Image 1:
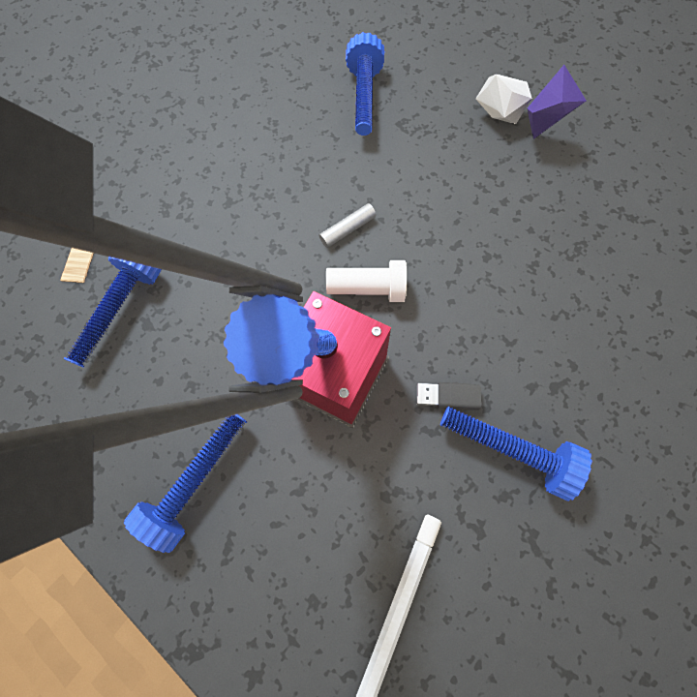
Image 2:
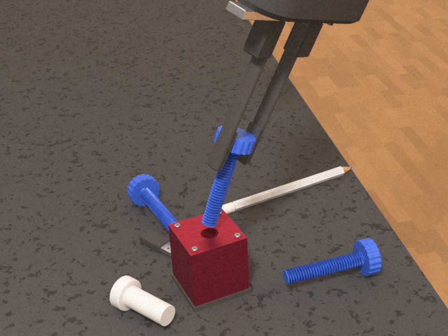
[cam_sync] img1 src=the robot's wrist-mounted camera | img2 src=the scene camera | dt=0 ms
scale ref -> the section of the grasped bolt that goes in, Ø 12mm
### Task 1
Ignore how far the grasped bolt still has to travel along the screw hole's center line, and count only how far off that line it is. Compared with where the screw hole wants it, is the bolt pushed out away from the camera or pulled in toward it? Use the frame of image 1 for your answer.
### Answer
Pulled in

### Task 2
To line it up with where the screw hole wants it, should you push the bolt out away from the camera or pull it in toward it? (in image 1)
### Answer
Push out

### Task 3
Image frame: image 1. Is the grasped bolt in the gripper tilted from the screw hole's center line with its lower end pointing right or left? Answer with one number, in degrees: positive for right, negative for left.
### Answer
+13.6

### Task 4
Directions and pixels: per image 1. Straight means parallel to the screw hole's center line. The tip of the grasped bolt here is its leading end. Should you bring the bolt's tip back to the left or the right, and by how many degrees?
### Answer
The left, 13.6°

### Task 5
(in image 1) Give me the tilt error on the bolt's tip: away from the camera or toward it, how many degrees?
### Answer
Away from the camera, 15.8°

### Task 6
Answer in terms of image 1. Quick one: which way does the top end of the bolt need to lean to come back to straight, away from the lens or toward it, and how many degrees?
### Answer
Away from the lens, 15.8°
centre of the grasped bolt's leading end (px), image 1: (324, 342)
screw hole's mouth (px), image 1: (324, 345)
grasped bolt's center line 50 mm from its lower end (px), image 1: (291, 340)
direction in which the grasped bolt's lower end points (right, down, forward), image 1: [0.18, 0.00, 0.98]
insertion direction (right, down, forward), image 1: [0.02, 0.32, 0.95]
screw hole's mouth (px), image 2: (209, 233)
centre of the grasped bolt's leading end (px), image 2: (208, 223)
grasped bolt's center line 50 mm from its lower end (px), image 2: (227, 164)
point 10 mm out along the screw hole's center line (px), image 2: (208, 222)
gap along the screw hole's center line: 8 mm
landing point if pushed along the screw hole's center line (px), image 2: (209, 232)
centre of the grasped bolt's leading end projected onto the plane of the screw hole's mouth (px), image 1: (326, 347)

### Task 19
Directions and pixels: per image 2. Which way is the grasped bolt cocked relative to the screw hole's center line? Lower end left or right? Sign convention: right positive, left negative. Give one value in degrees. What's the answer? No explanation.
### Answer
-19.1

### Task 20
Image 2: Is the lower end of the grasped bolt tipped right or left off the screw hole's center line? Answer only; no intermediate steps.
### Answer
left
